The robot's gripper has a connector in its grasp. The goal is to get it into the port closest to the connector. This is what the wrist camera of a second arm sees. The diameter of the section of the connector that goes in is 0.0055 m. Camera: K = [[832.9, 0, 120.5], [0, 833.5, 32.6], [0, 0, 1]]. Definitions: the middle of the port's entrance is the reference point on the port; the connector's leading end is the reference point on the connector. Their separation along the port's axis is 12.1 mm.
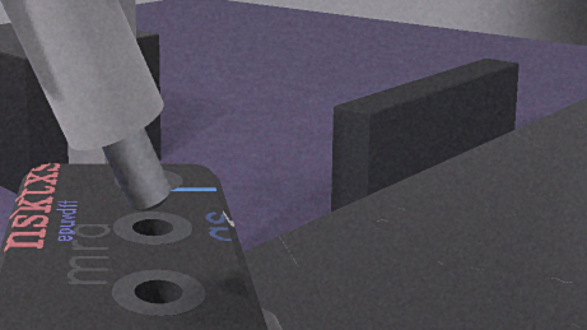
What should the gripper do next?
Swing the connector's back end 23° right and 5° away from the camera, pivoting on its tip. Move the connector 1 mm right and 1 mm away from the camera. Then guide it straight in.
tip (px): (152, 202)
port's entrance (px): (158, 291)
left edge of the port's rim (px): (134, 291)
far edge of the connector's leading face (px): (152, 194)
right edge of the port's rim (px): (183, 292)
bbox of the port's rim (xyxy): [134, 280, 182, 304]
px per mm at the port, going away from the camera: 4.0
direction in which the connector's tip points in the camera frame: [0.40, 0.89, 0.23]
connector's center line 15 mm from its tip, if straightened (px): (153, 80)
